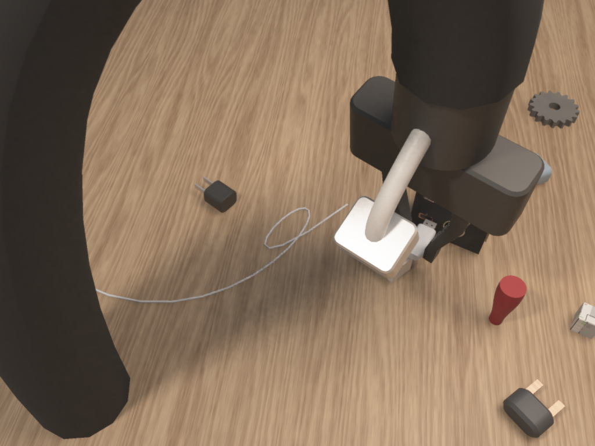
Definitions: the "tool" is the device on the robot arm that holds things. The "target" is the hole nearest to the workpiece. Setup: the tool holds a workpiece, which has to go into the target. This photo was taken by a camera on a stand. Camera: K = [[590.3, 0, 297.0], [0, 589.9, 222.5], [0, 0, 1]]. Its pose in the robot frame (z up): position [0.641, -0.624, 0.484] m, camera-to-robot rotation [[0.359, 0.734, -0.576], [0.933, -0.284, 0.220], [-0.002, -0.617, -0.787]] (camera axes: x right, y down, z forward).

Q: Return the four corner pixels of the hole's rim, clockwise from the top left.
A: (420, 213), (432, 218), (431, 221), (419, 216)
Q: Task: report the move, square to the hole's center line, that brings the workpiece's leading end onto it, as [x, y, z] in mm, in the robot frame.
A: [-5.0, -4.1, 1.0]
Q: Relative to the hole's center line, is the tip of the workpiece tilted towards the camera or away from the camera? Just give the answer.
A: Away
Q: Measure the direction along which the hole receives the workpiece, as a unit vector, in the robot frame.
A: [-0.64, 0.77, 0.00]
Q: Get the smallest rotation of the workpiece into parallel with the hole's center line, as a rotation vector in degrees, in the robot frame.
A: [6, 5, 1]
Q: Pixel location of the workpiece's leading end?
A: (430, 222)
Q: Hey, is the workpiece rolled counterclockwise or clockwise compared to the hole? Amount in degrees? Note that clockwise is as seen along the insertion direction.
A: Can't tell exactly from this view: probably between 12° clockwise and 19° counterclockwise. A closer look or another angle would help.
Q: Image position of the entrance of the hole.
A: (425, 217)
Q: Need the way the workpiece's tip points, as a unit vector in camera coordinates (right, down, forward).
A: [0.49, -0.59, 0.64]
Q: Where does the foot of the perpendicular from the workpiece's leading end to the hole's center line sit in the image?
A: (424, 219)
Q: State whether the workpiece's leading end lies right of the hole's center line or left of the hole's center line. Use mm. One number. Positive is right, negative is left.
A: 6.5
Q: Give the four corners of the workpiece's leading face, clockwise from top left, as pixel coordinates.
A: (425, 218), (437, 223), (435, 226), (424, 221)
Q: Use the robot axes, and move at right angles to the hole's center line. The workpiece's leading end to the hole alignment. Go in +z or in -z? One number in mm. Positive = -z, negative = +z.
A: -1.0
